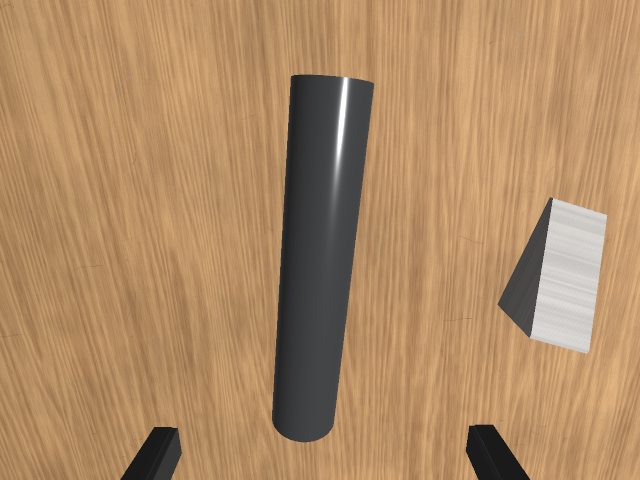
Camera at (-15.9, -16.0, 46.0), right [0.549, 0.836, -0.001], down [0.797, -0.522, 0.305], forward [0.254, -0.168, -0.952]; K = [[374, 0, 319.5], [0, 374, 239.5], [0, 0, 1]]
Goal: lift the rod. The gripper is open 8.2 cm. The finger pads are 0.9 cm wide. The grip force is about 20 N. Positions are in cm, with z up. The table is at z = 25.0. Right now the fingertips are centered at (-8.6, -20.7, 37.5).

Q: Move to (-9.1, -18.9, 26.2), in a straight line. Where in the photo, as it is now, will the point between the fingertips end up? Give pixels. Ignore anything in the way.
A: (344, 256)

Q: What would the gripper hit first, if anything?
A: Nothing
